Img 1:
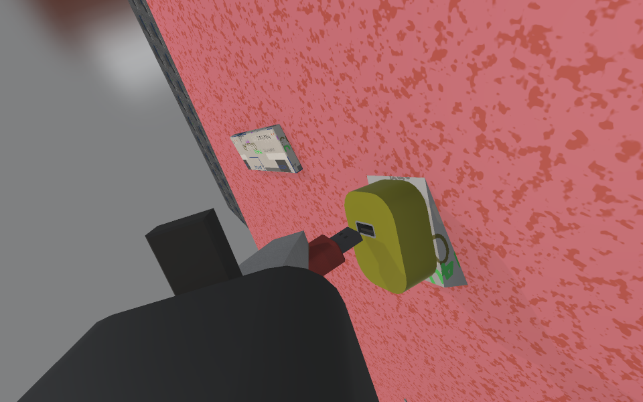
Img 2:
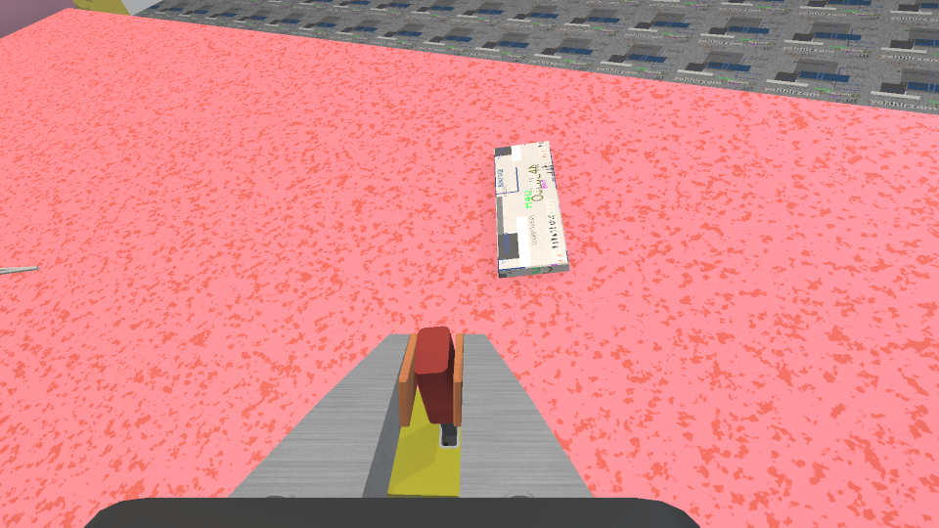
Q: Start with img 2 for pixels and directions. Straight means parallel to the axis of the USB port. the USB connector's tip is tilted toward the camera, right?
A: yes
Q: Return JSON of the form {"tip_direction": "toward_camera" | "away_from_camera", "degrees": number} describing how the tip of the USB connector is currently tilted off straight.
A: {"tip_direction": "toward_camera", "degrees": 6.8}
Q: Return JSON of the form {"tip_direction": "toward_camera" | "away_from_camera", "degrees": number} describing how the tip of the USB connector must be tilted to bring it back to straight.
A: {"tip_direction": "away_from_camera", "degrees": 6.8}
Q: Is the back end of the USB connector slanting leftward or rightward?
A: It slants leftward.
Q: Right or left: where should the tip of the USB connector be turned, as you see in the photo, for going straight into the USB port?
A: left
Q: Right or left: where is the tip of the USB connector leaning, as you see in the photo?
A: right
